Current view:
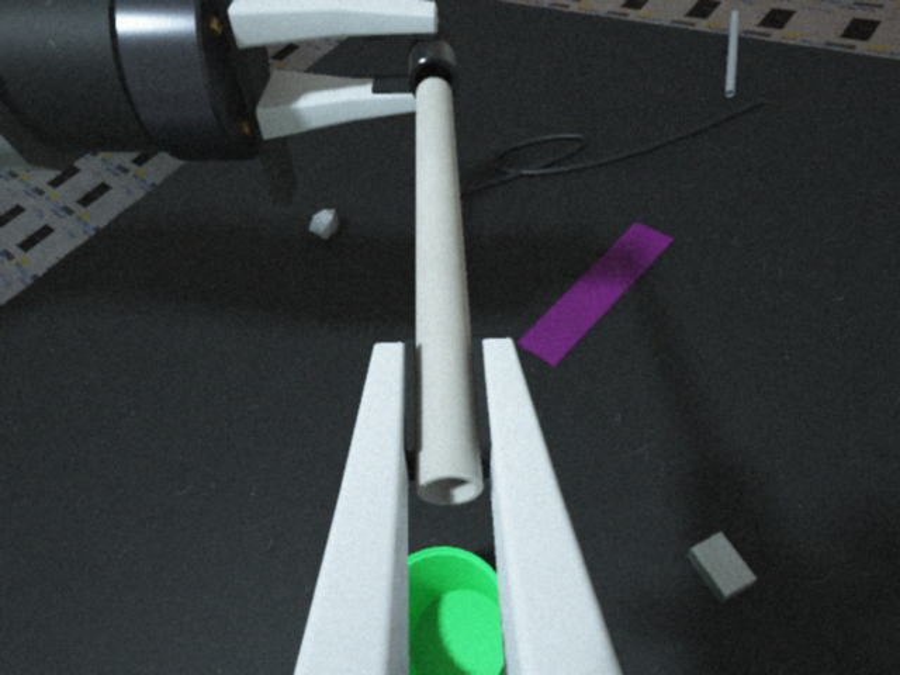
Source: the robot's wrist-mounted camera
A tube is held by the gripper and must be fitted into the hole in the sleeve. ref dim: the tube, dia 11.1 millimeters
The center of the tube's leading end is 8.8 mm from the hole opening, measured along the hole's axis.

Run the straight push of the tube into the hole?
Yes. It's lined up and straight, so guide it straight in.

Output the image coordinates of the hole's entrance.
(433, 82)

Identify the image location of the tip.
(434, 95)

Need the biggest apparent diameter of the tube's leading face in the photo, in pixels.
35

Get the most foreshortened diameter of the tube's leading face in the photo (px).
34

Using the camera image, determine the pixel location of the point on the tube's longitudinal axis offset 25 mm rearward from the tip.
(435, 137)

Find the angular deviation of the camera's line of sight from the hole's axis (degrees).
25

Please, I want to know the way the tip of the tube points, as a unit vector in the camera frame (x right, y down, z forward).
[-0.04, -0.75, 0.66]

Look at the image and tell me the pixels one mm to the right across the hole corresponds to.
3.1

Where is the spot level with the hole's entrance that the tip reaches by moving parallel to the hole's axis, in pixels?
(433, 82)
